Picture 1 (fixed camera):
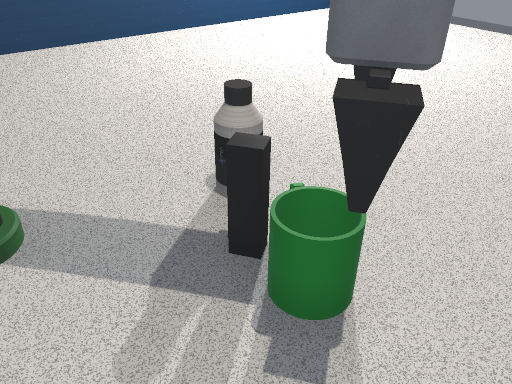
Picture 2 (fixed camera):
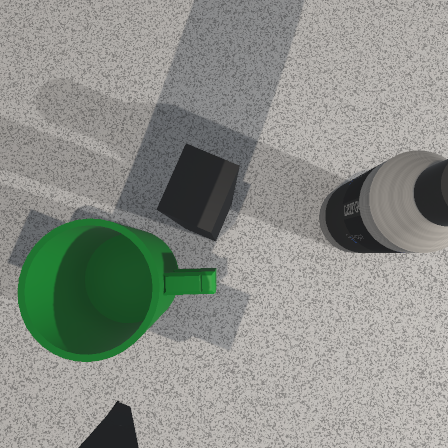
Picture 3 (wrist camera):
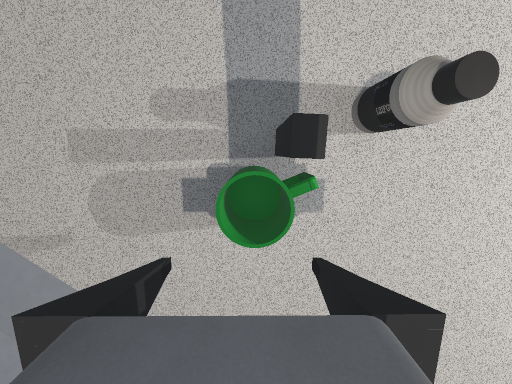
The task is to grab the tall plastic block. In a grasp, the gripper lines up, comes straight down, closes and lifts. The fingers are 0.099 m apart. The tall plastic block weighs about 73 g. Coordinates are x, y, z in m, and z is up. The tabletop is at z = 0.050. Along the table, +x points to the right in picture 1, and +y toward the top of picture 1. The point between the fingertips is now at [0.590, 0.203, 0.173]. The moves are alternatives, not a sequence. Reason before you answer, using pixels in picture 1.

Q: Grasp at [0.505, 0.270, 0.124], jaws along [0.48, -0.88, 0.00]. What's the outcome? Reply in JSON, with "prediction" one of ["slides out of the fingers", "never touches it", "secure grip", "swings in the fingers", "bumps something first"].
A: Open fingertips: [211, 153] and [264, 207]
Their height above the table: 0.074 m
Way in: a finger hits the mug at [271, 204].
Answer: {"prediction": "bumps something first"}

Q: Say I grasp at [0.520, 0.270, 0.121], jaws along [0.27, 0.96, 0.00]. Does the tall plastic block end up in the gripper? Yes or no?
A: Open fingertips: [235, 212] and [268, 155]
Their height above the table: 0.071 m
Way in: clear.
The fingers overlap it by 0.038 m from their tips.
Width at the pads: 0.024 m
Once gripped, the pads press on it head-on.
Weight: about 73 g
Center of mass: [248, 198], 0.003 m horizontally from the middle of where it's gripped
The pads can hold that.
Answer: Yes

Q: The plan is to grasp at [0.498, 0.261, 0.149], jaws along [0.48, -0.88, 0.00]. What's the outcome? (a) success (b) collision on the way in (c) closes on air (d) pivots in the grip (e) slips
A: Open fingertips: [202, 132] and [256, 184]
Their height above the table: 0.099 m
Way in: clear.
The fingers overlap it by 0.011 m from their tips.
They meet a corner or a slope.
That's too steep for friction to hold.
Answer: e

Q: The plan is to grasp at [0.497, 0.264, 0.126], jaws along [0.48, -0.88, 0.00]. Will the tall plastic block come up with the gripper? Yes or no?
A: Open fingertips: [202, 155] and [254, 209]
Their height above the table: 0.076 m
Way in: clear.
The fingers overlap it by 0.034 m from their tips.
They meet a corner or a slope.
That's too steep for friction to hold.
Answer: No
